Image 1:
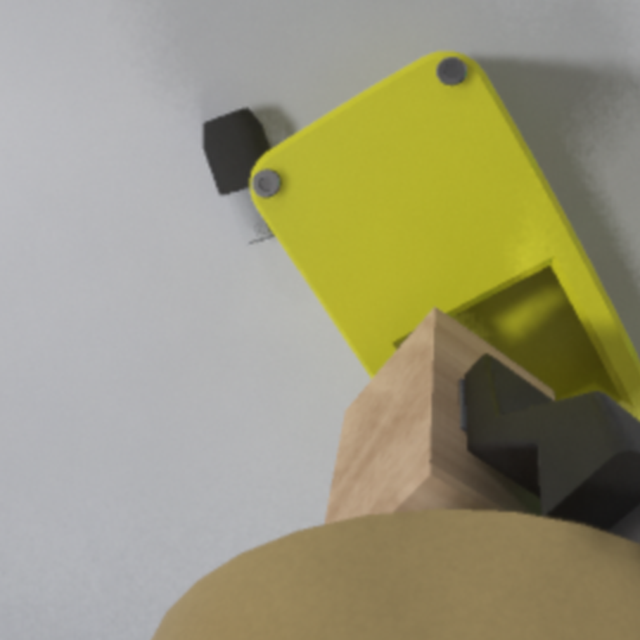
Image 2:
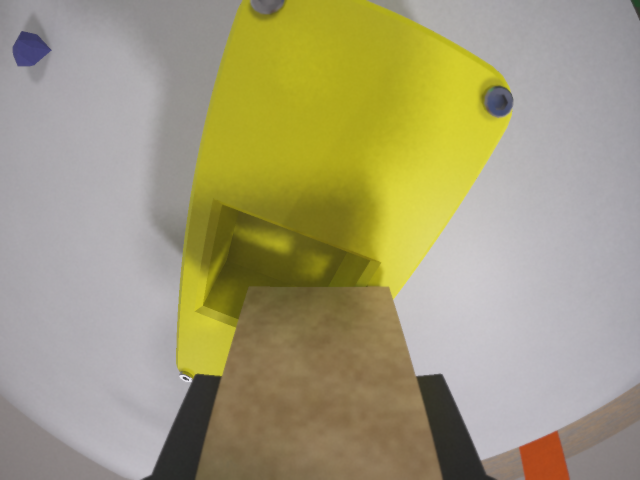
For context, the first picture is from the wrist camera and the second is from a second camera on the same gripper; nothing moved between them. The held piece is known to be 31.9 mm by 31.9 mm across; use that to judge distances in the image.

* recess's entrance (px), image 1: (516, 374)
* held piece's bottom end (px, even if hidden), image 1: (448, 397)
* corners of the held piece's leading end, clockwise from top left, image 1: (436, 310), (546, 388), (458, 474), (352, 407)
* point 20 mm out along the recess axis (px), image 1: (521, 413)
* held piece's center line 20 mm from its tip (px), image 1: (447, 453)
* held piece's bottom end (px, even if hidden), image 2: (318, 335)
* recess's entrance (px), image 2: (273, 291)
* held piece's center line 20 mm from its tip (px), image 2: (318, 399)
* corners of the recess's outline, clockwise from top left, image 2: (219, 208), (370, 265), (315, 350), (200, 309)
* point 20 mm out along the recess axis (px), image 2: (253, 355)
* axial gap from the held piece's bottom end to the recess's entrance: 5 mm
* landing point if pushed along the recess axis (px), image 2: (320, 320)
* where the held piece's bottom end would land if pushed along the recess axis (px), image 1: (448, 388)
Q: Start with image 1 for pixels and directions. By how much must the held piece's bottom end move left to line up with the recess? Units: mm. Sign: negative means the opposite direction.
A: -15
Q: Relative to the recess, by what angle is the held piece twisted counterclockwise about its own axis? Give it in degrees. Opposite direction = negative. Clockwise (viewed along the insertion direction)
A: 21
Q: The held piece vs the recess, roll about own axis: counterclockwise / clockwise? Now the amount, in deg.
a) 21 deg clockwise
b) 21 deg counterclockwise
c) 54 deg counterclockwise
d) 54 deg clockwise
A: b
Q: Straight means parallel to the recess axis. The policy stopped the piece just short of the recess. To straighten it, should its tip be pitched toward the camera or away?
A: Its tip should be pitched away from the camera.
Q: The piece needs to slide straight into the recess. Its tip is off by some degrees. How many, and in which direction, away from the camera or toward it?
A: 9 degrees, toward the camera.
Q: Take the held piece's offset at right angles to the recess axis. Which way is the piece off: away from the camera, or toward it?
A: away
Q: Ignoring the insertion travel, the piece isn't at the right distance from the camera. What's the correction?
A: Bring it closer to the camera.
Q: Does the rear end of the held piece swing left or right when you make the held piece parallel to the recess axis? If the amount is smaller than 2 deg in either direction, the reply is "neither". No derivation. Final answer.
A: neither
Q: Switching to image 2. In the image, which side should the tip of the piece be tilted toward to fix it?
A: Right
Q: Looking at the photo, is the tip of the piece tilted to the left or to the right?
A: To the left.
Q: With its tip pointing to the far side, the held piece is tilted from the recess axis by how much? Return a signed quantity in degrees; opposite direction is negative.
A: 8
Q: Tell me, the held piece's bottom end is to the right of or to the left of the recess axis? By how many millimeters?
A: 14 mm right
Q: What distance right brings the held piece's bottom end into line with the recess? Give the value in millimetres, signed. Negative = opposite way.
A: -14
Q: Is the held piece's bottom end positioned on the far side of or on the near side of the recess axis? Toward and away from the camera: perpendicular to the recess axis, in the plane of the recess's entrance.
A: far side
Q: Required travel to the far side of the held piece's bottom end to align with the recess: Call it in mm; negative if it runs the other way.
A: -7
